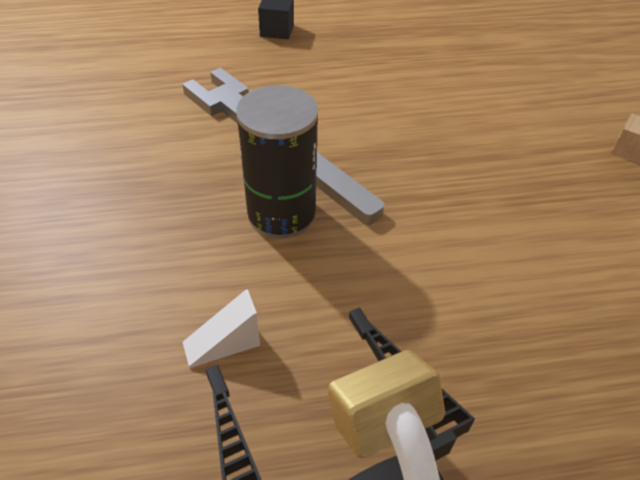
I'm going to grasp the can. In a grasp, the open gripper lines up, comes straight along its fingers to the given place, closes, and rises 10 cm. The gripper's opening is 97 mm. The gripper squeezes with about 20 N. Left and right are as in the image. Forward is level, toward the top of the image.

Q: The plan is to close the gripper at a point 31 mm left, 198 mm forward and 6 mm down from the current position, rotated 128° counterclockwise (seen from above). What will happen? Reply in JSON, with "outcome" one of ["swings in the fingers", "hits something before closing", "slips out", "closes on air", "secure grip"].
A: {"outcome": "hits something before closing"}
